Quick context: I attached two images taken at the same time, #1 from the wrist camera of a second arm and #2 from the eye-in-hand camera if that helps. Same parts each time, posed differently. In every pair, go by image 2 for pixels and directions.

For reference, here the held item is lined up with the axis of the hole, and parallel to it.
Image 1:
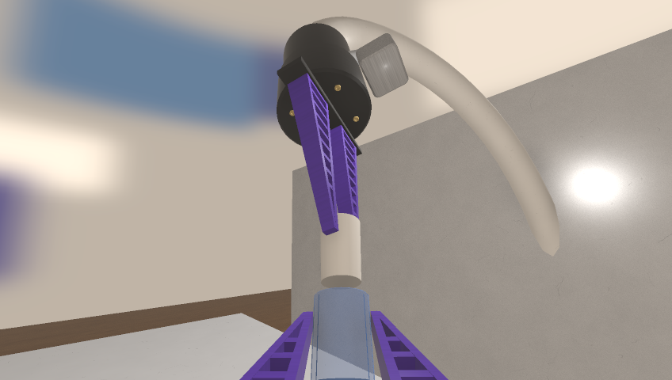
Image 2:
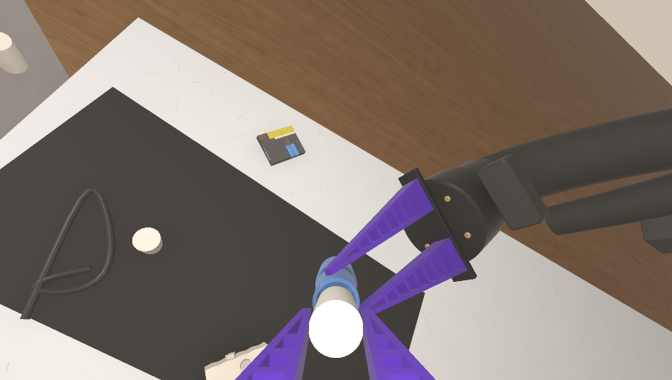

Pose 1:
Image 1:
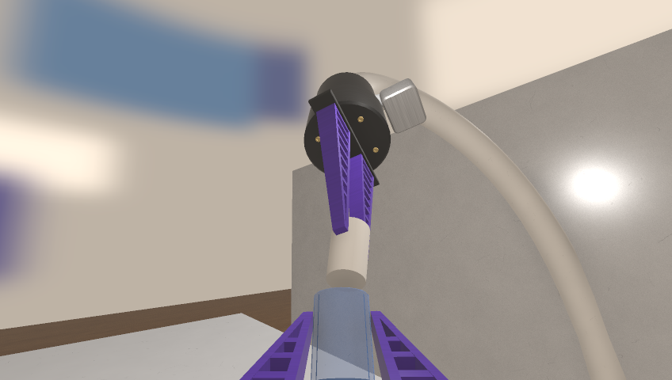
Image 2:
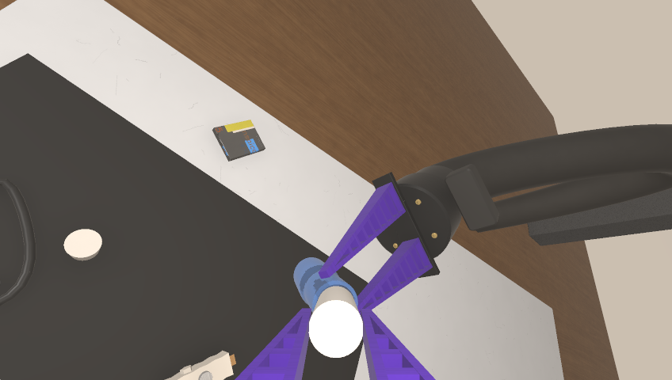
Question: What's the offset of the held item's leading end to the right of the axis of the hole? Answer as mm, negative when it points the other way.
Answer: -1.8
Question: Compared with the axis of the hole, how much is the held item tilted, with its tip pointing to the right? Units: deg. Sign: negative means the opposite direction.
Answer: 14
